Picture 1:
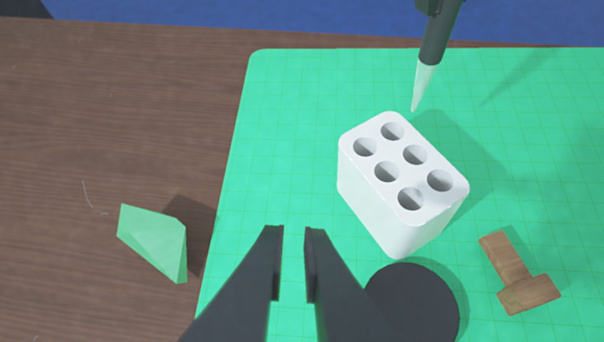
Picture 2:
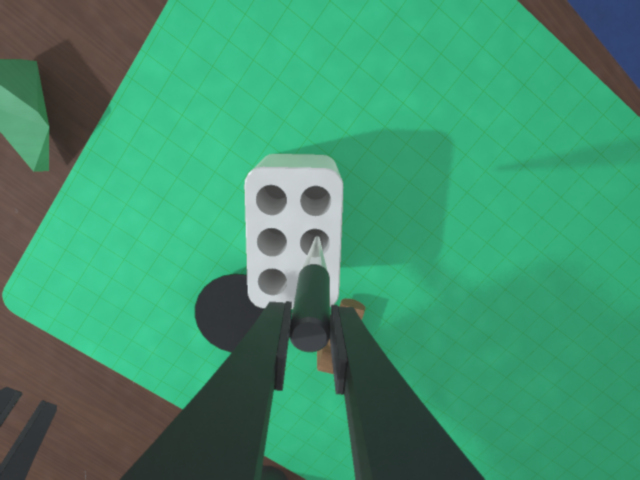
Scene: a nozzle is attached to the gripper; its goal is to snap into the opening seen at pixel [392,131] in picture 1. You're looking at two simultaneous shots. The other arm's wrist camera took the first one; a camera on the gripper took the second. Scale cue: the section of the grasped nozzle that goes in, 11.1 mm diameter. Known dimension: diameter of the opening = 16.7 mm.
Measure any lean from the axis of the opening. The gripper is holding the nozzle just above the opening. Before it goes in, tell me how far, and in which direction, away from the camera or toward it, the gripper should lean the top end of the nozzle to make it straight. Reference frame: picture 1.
3 degrees, away from the camera
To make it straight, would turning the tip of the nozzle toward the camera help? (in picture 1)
Yes
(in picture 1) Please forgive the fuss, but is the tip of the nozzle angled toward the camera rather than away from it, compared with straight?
No
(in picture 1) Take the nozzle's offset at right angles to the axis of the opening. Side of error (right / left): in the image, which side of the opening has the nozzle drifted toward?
Right
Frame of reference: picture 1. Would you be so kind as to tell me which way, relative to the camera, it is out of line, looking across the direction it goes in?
Toward the camera
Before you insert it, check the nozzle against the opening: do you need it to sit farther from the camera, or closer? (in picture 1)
Farther
